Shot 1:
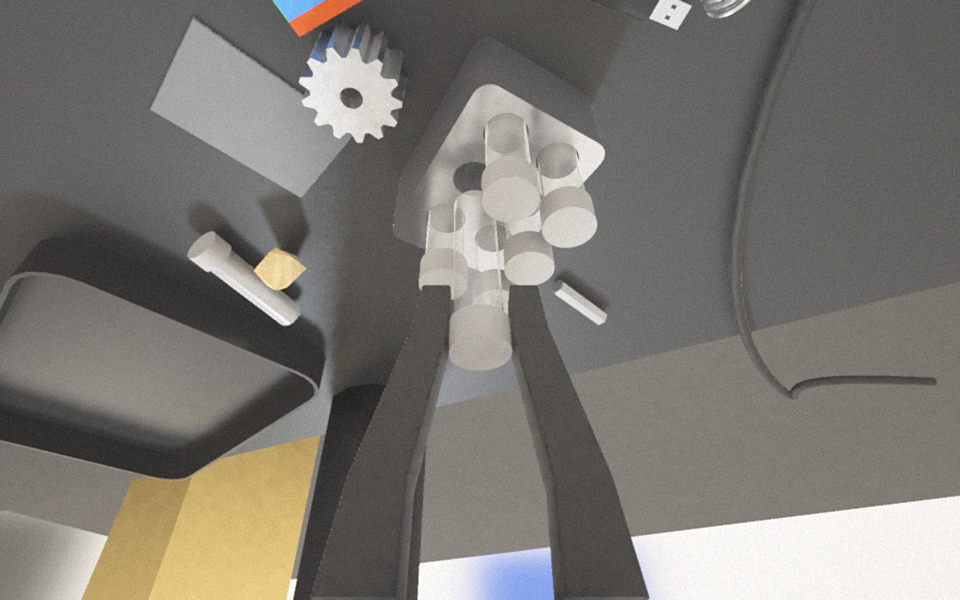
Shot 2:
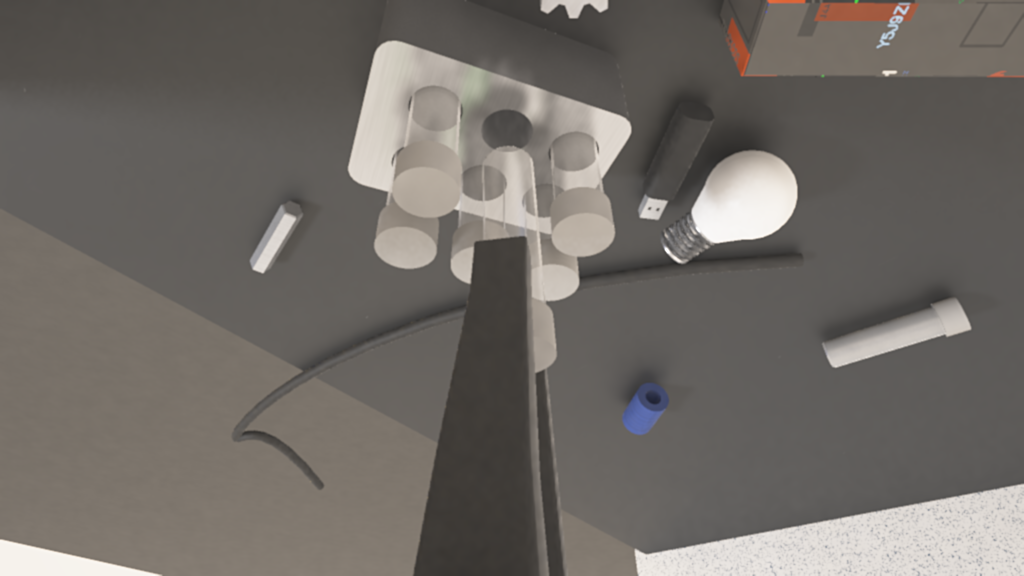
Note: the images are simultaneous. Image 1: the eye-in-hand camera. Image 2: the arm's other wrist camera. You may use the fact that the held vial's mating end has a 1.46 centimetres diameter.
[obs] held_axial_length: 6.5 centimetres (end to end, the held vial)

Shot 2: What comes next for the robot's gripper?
It's lined up and straight, so guide it straight in.
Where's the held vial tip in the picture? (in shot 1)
(474, 205)
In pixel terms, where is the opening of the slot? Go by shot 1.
(473, 179)
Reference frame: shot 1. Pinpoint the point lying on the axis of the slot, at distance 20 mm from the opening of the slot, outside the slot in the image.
(473, 214)
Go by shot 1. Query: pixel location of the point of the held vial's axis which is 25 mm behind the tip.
(476, 253)
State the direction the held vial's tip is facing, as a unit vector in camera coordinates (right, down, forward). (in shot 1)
[-0.03, -0.75, 0.66]
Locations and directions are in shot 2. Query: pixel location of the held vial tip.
(507, 164)
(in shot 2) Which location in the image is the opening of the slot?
(507, 131)
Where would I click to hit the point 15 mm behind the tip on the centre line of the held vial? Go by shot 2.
(509, 200)
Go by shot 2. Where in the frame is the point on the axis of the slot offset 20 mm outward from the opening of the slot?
(507, 175)
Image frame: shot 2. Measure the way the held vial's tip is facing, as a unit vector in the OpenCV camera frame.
[-0.04, -0.79, 0.61]
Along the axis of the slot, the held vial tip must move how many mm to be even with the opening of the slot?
15.0 mm
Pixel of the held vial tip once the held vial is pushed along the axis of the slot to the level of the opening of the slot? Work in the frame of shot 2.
(507, 131)
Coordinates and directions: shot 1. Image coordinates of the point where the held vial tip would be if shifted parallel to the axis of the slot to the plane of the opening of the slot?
(474, 179)
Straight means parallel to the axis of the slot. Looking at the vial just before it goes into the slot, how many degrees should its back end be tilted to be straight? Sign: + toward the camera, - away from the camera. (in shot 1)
-2°
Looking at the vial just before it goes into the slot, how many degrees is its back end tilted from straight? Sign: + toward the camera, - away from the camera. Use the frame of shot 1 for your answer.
+2°
